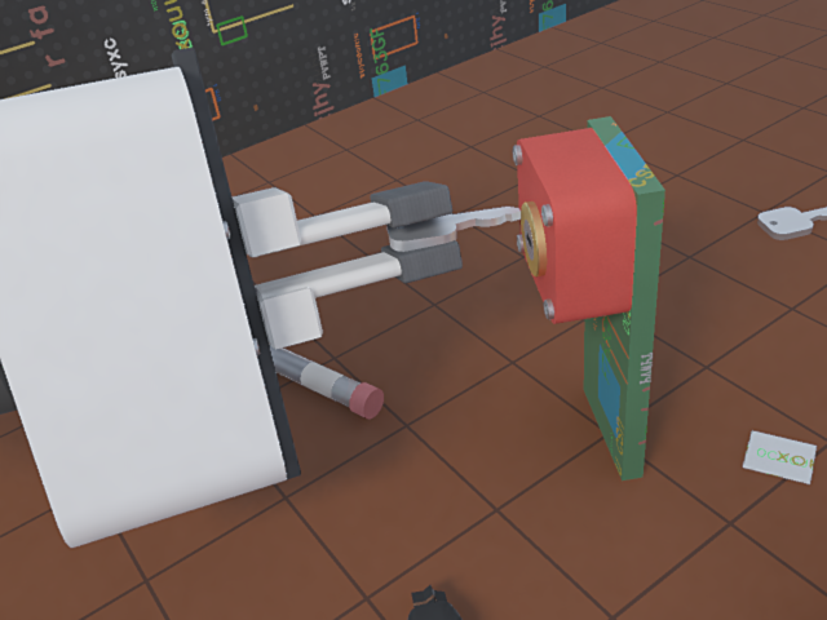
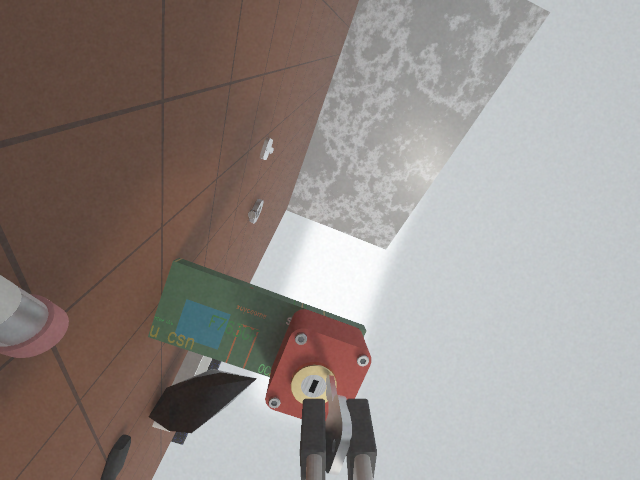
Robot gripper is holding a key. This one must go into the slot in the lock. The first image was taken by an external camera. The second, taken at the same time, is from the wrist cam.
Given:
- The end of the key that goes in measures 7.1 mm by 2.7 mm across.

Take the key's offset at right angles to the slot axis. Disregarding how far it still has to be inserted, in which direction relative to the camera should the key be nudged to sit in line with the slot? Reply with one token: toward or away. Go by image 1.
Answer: toward

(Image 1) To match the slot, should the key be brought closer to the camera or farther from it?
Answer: Closer

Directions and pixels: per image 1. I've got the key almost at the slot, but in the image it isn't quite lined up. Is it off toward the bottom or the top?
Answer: top
